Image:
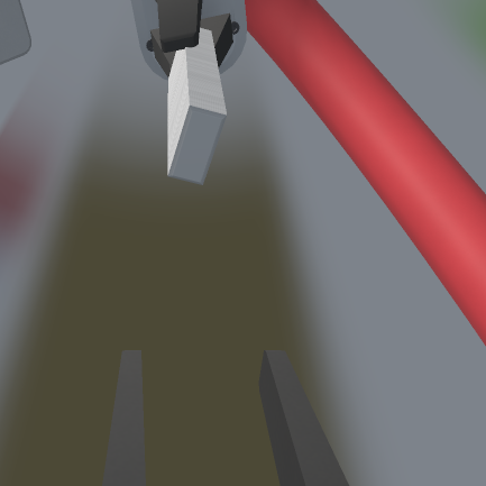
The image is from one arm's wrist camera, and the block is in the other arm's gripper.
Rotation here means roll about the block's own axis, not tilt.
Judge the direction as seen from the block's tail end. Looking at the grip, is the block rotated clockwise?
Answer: No
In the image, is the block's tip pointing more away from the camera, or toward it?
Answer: Toward
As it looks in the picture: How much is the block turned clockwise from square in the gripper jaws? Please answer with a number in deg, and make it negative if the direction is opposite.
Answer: +26
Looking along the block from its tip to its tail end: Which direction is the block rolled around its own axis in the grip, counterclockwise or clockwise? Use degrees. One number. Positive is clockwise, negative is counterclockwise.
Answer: +26
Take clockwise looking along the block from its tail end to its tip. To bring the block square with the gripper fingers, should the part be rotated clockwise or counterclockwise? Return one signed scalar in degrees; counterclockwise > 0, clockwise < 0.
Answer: -26
